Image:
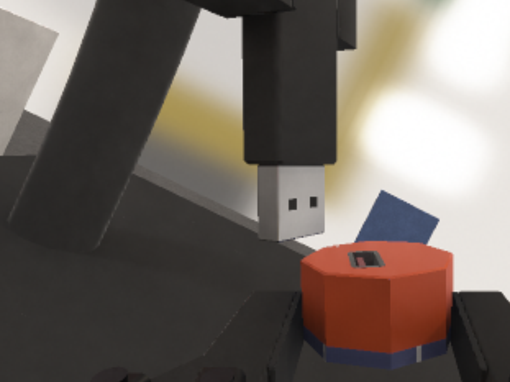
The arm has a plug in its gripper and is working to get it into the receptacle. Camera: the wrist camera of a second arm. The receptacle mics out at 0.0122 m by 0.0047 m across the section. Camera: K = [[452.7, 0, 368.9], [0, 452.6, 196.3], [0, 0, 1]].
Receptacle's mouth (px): (365, 258)
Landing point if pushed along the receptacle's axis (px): (294, 287)
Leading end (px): (293, 236)
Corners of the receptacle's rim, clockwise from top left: (352, 252), (373, 251), (380, 265), (356, 266)

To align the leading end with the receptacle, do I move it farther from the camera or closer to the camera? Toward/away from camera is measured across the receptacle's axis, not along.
Farther

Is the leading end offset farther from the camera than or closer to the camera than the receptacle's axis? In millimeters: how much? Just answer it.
Closer, 18 mm
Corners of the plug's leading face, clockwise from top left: (257, 240), (305, 230), (325, 233), (278, 242)
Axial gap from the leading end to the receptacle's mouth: 9 mm

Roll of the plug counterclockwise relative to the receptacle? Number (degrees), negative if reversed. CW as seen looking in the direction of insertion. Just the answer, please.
-37.6

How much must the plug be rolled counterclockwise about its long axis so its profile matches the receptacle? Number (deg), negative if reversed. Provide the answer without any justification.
+37.6

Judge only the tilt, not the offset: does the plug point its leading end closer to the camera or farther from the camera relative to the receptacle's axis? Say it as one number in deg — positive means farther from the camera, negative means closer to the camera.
-1.7

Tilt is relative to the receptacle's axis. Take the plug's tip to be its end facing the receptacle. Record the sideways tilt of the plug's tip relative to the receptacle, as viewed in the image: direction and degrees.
Left, 1.8°

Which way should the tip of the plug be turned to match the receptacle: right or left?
Right
